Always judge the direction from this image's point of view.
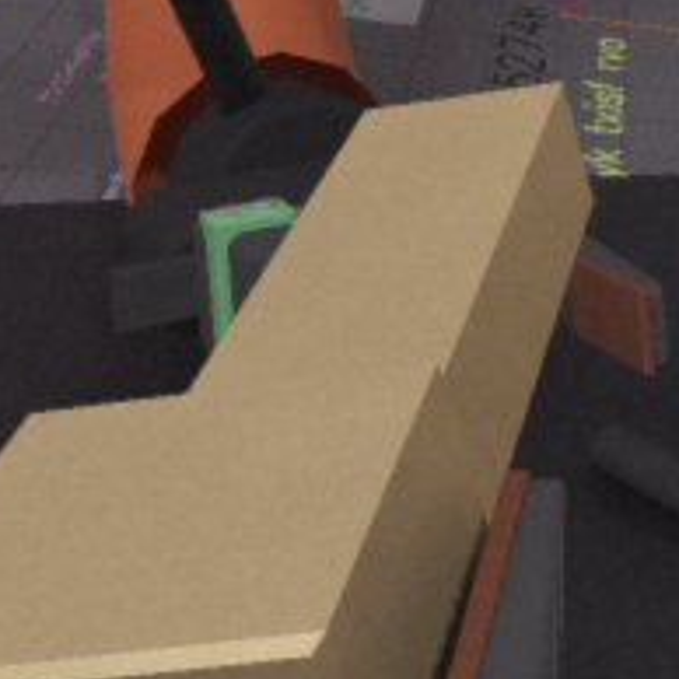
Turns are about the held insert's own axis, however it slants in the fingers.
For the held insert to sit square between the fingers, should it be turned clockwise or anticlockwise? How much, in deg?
13 degrees clockwise
